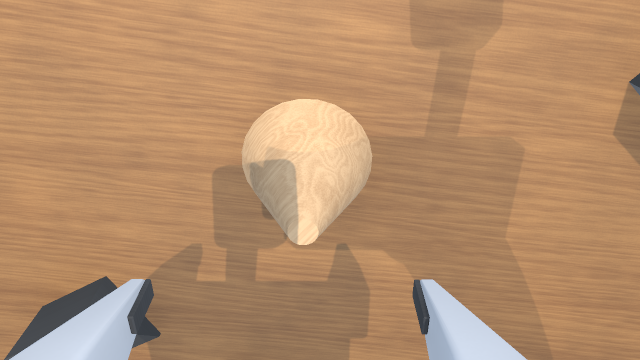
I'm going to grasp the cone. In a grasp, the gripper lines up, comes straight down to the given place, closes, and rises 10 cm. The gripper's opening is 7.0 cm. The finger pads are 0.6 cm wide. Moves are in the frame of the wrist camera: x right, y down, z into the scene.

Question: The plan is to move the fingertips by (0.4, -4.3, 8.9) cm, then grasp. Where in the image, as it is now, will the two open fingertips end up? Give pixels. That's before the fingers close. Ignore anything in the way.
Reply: (230, 148) and (384, 148)

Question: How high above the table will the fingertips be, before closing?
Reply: 2.9 cm

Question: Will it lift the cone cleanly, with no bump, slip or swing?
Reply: No
